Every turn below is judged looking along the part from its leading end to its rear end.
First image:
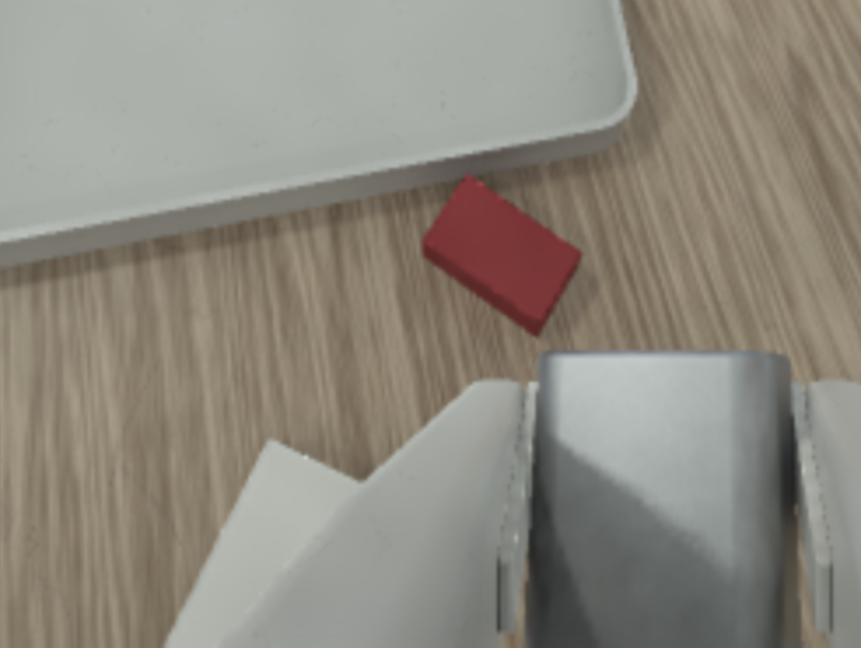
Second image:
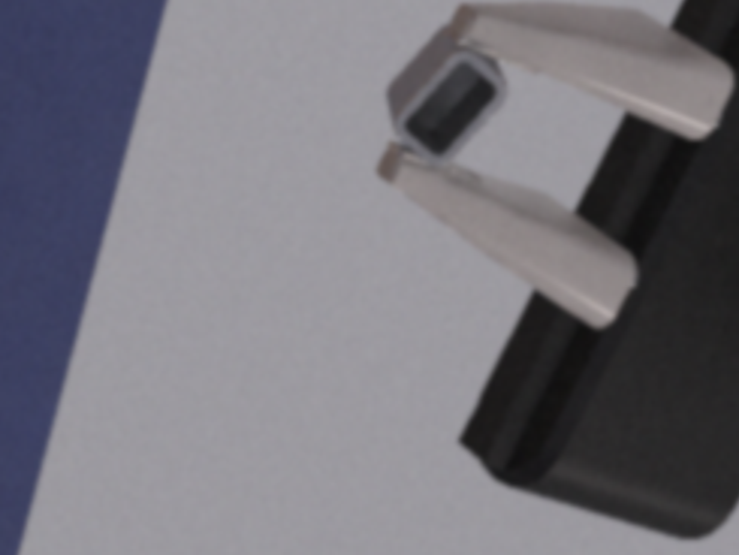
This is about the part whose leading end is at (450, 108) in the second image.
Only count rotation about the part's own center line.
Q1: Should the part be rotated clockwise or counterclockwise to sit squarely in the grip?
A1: Counterclockwise
